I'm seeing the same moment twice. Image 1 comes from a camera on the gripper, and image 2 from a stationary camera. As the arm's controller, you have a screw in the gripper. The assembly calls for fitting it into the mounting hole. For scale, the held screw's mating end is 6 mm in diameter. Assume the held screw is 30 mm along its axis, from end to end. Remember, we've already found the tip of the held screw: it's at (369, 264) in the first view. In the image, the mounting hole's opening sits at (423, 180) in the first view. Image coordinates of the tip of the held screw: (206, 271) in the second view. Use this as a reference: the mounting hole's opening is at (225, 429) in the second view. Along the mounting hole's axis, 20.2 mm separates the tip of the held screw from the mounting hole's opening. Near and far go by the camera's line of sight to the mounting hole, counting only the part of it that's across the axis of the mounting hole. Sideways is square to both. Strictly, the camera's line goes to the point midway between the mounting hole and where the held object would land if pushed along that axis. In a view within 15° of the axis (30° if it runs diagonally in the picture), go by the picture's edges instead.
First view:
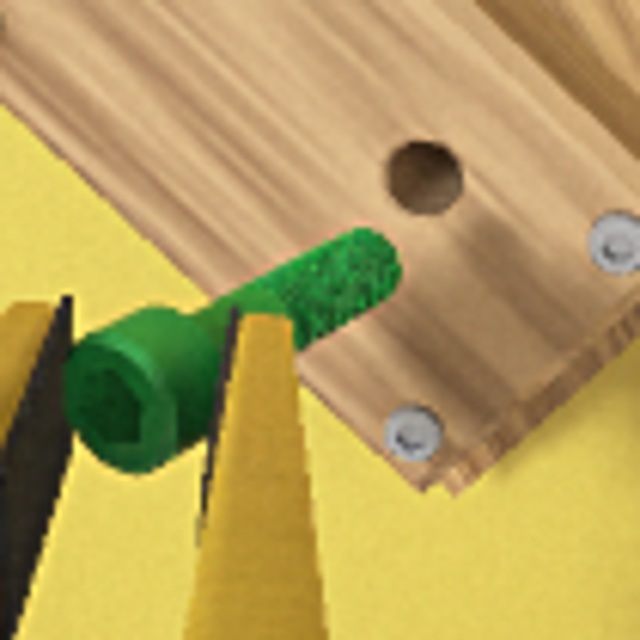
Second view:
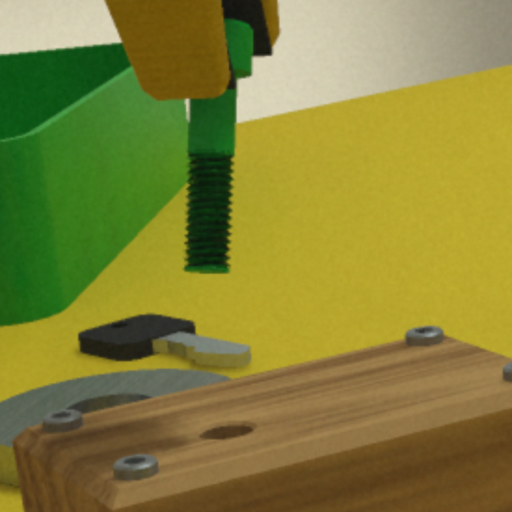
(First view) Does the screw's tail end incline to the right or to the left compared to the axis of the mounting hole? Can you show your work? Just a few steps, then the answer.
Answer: Tip at (369, 264)
30 mm back along its center line: (112, 407)
If it were straight, that would be at (260, 447)
The difference has a component of 150.0 px to the left
At about 16.85 px/mm, that's 150.0 / 16.85 = 8.9 mm
Its tail end leans asin(8.9 / 30) = 17° that way, so its tip points to the right
=> Left
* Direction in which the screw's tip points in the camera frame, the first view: [0.57, -0.28, 0.77]
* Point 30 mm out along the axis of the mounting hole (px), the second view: (195, 193)
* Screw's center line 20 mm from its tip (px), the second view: (212, 108)
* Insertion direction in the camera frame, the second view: [0.11, 0.94, 0.32]
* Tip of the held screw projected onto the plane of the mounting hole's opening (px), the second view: (227, 428)
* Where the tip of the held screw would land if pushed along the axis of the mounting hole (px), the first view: (418, 180)
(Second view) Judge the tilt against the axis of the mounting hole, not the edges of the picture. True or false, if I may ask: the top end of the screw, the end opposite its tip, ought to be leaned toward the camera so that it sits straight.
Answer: True
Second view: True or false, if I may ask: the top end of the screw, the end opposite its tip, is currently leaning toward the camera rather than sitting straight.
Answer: False
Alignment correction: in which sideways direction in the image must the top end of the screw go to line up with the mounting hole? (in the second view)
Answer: Left
